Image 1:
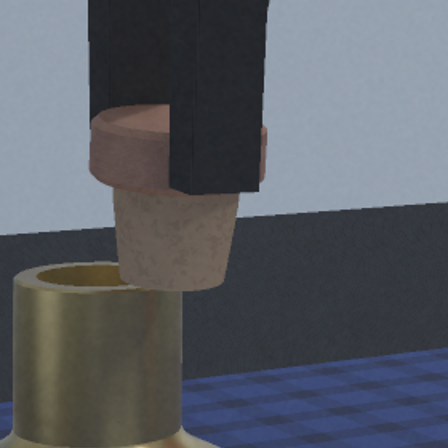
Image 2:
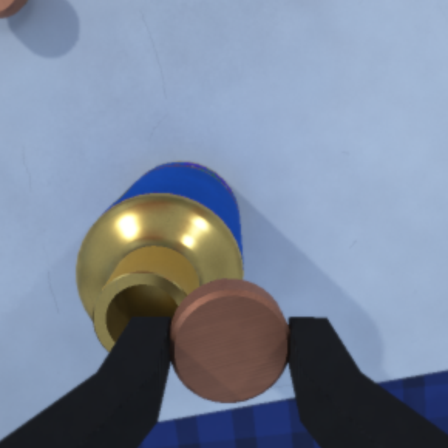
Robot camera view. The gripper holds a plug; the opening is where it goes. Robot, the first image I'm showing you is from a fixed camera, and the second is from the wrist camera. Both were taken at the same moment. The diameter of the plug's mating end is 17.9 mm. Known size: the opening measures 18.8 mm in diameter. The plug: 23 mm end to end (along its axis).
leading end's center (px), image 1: [172, 277]
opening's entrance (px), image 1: [98, 275]
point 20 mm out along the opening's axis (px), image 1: [99, 144]
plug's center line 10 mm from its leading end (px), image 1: [175, 210]
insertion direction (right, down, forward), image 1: [-0.02, 1.00, 0.09]
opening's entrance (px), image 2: [143, 320]
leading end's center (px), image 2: [223, 307]
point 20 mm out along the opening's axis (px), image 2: [129, 357]
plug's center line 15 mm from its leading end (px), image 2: [228, 332]
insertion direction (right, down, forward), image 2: [-0.02, -0.21, 0.98]
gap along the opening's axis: 3 mm
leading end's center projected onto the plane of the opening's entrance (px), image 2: [223, 303]
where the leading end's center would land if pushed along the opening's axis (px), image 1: [172, 296]
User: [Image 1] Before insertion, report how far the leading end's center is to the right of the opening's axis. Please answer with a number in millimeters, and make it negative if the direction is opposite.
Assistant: 11
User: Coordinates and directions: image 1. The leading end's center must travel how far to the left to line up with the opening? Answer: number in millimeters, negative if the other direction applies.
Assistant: 11
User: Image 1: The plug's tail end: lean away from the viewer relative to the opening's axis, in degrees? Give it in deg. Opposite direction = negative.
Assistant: -4
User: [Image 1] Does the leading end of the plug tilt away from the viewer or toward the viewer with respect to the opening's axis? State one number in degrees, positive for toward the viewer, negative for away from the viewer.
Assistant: -4
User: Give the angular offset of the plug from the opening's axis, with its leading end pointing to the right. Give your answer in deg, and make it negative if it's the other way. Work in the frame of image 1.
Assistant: -2
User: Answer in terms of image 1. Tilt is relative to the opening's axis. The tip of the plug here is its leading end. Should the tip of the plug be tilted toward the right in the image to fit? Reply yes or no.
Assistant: yes
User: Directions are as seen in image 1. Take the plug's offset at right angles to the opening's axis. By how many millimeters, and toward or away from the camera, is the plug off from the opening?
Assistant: 17 mm toward the camera.
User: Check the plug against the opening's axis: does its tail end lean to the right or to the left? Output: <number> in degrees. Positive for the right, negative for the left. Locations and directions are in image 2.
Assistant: 5
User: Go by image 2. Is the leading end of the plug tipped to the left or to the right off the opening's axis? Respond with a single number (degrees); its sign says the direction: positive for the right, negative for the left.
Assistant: -5
